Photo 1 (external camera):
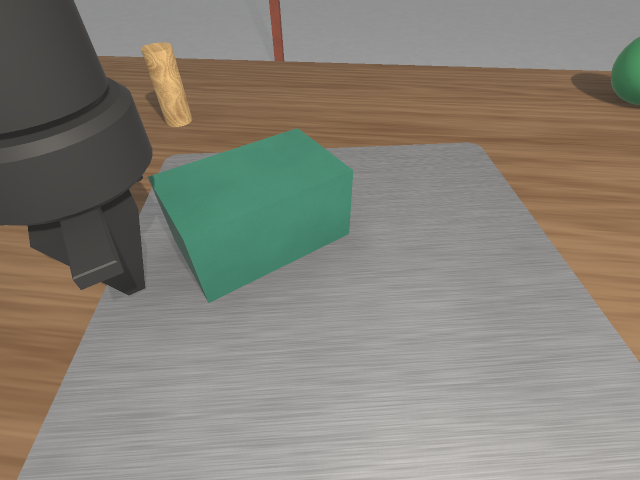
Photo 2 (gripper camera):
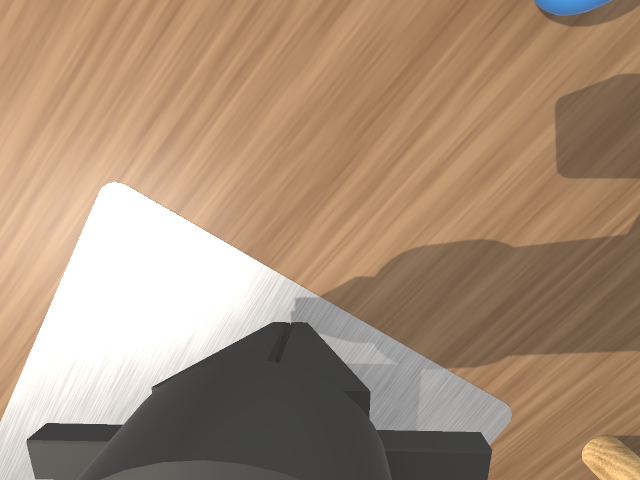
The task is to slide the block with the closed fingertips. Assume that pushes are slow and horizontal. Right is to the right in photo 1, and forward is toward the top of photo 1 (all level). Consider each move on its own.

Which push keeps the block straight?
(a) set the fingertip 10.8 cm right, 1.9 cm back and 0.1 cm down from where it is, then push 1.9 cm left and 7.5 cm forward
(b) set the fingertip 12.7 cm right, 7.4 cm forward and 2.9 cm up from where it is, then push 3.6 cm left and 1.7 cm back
(b)

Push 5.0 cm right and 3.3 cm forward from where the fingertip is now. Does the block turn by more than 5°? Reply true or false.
false

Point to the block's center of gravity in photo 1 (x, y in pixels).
(257, 207)
